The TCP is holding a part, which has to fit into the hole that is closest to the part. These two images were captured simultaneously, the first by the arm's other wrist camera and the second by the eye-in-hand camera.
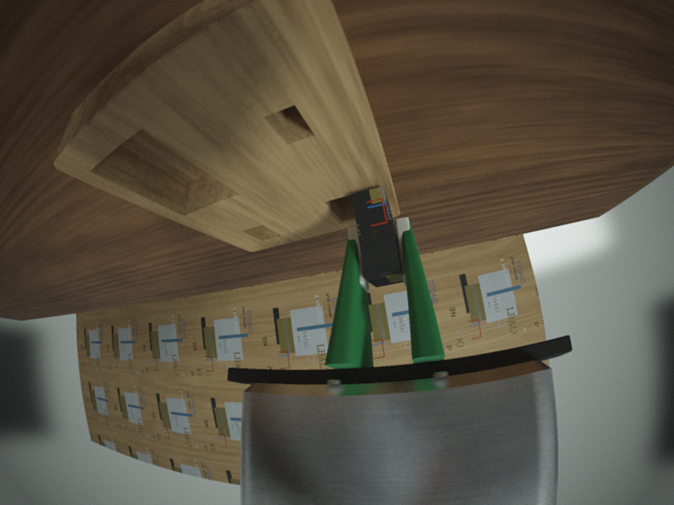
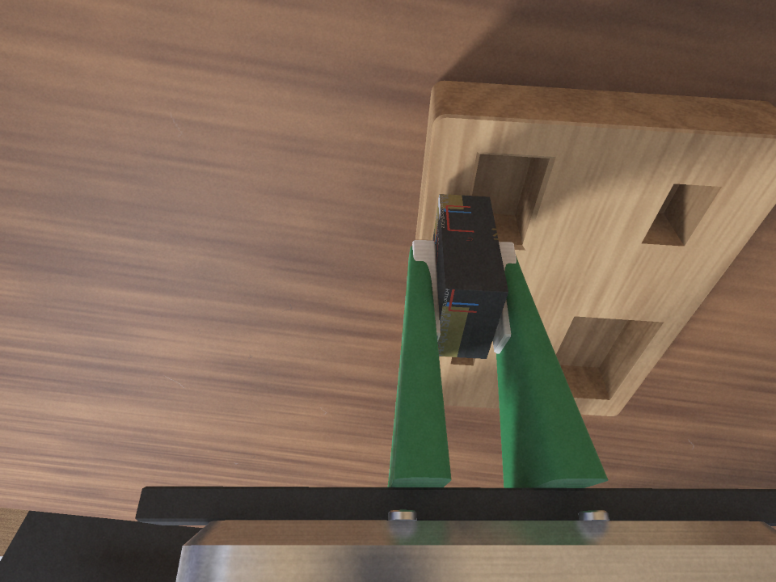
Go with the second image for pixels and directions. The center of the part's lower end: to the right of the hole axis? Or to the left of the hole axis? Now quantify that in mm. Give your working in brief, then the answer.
Leading end at (457, 230), hole at (503, 205)
Gap along the axis ≈ 2.3 mm
Pushed straight in, it lands at (457, 226)
Its miss has a component of 48.7 px to the left
Scale that way ≈ 3.61 px/mm
Offset = 48.7 / 3.61 = 13.5 mm
Answer: Left, 13.5 mm
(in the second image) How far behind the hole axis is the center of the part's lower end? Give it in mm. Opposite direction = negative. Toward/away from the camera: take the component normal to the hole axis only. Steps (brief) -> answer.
The second image: leading end at (457, 230), hole at (503, 205)
The first image: leading end at (372, 201), hole at (351, 209)
Let g be the gap along the axis, d the offset away from the second image's camera, and s the offset to the right in the second image
s ≈ -13.5 mm
In the second image it looks 3.9 mm out along the axis: 0.58 g + 0.81 d + 0.07 s = 3.9
In the first image it looks -1.8 mm out along the axis: 0.92 g - 0.35 d + 0.18 s = -1.8
Solving: g = 2.3 mm, d = 4.3 mm
Answer: +4.3
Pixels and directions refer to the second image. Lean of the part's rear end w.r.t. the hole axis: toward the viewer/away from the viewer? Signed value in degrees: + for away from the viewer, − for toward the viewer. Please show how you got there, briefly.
If it were straight, the part would be seen about 38° from end-on
It's seen about 39° from end-on
Its rear end leans 39 - 38 = 1° away from the viewer, so its leading end points toward the viewer
Answer: +1
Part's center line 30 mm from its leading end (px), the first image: (385, 267)
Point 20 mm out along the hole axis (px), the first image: (358, 249)
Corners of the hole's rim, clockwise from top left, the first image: (323, 203), (363, 192), (374, 215), (341, 223)
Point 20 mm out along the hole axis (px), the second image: (513, 251)
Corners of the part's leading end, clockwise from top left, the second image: (439, 193), (489, 196), (474, 263), (429, 261)
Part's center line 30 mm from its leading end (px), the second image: (465, 308)
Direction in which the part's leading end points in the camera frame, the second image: [0.04, -0.72, 0.70]
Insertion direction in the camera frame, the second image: [0.05, -0.70, 0.71]
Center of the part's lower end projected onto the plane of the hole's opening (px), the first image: (371, 197)
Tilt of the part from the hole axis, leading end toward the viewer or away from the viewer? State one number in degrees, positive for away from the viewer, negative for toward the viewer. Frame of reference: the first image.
+1
